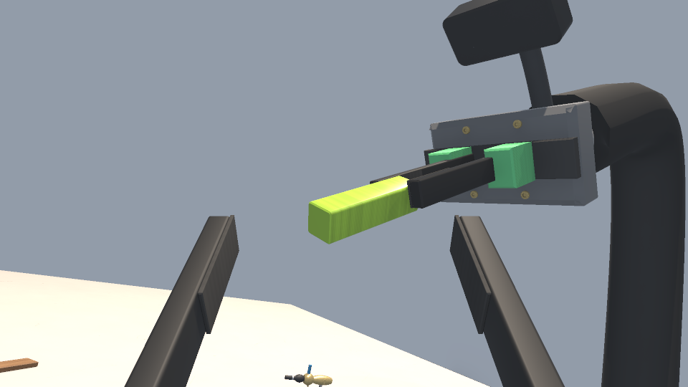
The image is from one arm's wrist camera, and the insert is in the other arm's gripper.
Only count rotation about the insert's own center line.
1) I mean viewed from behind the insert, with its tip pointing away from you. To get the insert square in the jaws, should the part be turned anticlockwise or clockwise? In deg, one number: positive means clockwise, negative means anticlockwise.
17.9

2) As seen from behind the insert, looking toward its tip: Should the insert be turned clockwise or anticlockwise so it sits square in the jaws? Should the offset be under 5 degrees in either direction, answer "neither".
clockwise

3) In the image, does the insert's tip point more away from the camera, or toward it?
toward
